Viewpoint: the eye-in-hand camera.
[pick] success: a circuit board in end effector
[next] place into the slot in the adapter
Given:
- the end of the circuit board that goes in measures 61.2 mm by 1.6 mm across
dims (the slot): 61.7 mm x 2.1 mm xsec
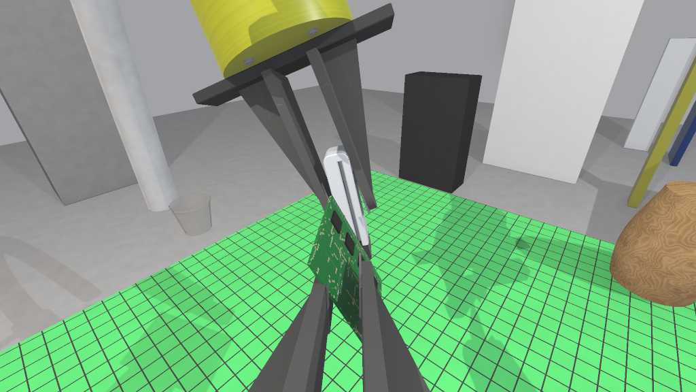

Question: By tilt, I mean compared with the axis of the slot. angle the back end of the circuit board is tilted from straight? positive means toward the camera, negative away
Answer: -2.7°
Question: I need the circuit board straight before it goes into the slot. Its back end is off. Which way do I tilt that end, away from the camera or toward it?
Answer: Toward the camera.
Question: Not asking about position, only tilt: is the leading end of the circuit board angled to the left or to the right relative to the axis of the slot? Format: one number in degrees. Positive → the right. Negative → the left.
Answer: 3.8
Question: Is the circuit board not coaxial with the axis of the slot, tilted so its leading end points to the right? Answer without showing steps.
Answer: Yes
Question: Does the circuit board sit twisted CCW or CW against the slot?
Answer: It sits twisted 14.0° CCW.
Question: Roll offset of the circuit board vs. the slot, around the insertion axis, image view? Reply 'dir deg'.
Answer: ccw 14.0
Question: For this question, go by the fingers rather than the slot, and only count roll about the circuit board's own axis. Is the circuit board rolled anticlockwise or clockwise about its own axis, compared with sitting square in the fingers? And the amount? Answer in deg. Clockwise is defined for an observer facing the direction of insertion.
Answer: 26.3 degrees anticlockwise
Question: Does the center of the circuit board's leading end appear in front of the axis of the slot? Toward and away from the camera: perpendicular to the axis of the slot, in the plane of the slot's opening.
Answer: No
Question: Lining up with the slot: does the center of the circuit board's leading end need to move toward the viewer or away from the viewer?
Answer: Toward
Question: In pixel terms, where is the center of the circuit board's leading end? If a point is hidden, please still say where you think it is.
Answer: [357, 240]
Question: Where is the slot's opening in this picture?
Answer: [352, 212]
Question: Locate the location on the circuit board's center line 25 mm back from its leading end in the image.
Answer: [353, 271]
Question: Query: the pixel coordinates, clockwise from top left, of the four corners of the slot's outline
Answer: [337, 163], [341, 162], [364, 255], [361, 255]
